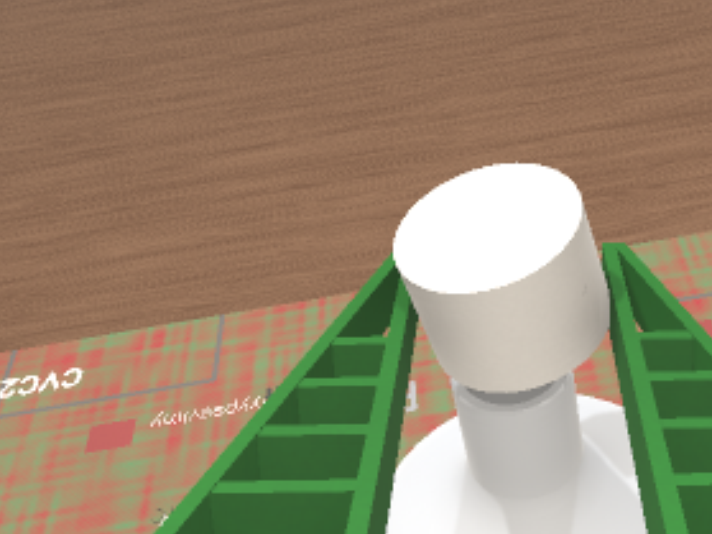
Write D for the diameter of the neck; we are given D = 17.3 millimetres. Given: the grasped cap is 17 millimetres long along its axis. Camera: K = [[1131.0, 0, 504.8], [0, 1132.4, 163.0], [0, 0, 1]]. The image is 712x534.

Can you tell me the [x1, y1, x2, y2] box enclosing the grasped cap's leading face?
[435, 260, 611, 394]
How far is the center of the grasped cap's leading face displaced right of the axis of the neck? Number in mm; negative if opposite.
2.6
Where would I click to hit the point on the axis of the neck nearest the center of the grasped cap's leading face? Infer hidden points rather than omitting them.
(499, 300)
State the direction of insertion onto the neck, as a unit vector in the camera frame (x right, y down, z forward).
[0.12, 0.80, 0.58]
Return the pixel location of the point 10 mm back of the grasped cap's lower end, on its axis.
(502, 267)
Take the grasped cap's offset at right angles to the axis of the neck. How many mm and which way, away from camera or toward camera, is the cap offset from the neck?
5.0 mm toward the camera.
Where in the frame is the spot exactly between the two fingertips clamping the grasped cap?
(511, 268)
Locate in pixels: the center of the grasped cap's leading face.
(522, 323)
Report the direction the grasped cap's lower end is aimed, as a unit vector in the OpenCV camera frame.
[0.26, 0.78, 0.56]
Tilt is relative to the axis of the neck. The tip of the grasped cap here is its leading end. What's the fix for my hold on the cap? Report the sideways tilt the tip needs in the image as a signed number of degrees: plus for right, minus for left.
-8°
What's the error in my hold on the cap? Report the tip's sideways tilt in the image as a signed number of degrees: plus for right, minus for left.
8°
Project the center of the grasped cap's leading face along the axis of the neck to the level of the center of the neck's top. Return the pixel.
(533, 389)
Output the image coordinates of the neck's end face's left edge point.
(449, 376)
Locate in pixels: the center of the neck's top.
(510, 366)
